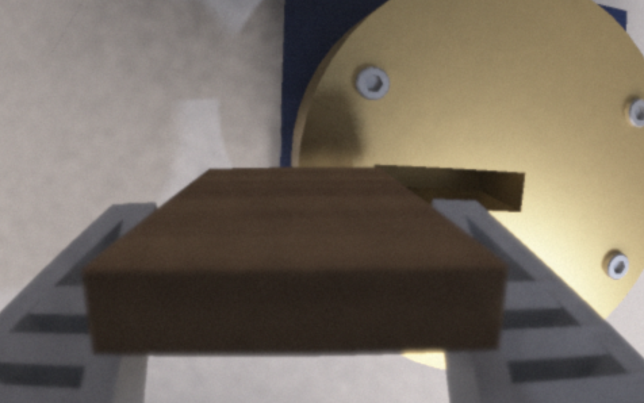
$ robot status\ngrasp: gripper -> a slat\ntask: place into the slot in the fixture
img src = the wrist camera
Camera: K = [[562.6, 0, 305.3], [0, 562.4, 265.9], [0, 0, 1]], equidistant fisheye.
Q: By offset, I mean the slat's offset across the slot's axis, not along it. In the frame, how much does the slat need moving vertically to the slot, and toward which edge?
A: 1.6 mm, toward the bottom edge
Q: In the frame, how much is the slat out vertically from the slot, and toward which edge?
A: 1.6 mm, toward the top edge
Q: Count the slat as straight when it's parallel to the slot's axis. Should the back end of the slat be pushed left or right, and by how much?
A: Right, 2°
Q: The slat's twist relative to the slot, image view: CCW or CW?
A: CCW
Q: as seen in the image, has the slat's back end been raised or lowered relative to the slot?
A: it's been raised.
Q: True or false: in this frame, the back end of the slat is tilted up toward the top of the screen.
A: True
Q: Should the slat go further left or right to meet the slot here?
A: right
